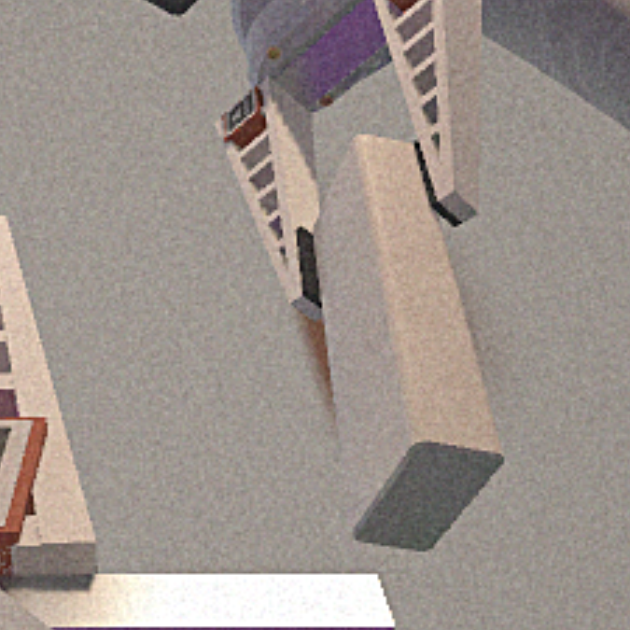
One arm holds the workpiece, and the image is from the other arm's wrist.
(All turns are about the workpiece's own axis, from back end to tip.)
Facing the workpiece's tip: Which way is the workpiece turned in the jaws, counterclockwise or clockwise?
Counterclockwise
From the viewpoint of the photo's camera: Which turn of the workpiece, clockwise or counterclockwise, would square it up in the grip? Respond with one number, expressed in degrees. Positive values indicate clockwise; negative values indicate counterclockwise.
29
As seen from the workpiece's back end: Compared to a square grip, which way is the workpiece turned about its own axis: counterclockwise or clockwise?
Clockwise
